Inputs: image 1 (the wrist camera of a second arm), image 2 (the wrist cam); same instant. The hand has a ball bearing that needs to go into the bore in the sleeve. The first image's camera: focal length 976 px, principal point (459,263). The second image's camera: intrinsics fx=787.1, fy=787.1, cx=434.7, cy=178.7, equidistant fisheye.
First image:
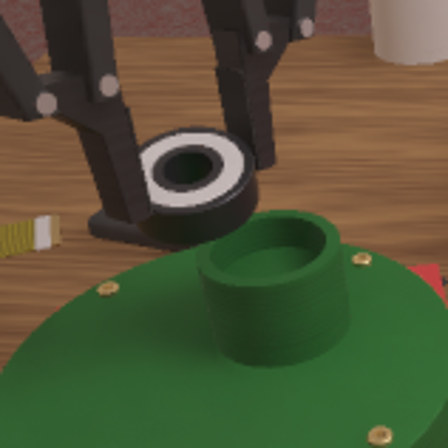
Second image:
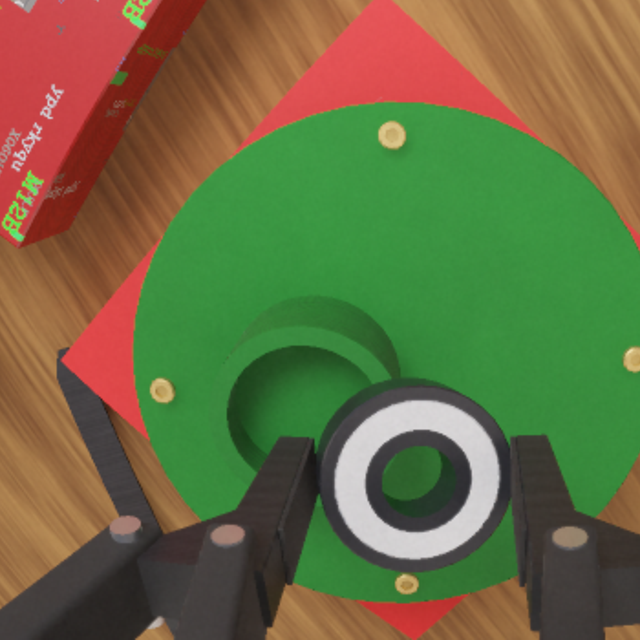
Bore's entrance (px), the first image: (268,245)
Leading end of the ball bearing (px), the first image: (195,199)
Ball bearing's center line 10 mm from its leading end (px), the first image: (188,170)
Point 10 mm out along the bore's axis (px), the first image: (262,215)
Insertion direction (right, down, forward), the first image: [0.05, 0.83, 0.55]
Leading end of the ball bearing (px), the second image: (407,467)
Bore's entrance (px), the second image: (304,420)
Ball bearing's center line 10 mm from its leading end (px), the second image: (418,480)
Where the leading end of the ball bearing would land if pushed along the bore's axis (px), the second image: (403,415)
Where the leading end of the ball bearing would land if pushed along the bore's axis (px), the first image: (214,280)
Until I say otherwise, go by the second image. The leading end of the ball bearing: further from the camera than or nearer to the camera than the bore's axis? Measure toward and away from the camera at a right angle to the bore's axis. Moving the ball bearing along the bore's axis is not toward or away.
Nearer
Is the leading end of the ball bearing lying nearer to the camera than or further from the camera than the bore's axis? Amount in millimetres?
4 mm nearer
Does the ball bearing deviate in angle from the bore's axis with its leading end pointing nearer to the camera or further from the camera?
Further
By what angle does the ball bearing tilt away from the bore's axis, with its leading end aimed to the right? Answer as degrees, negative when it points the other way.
-8
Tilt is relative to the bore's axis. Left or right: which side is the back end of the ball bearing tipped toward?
Right
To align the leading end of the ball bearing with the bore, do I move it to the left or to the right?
Left
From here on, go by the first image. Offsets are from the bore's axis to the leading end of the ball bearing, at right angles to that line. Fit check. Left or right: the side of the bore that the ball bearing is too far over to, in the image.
Left
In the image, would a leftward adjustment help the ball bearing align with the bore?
No
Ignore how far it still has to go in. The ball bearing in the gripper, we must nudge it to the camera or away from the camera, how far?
Away from the camera, 13 mm.
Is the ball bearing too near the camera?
Yes
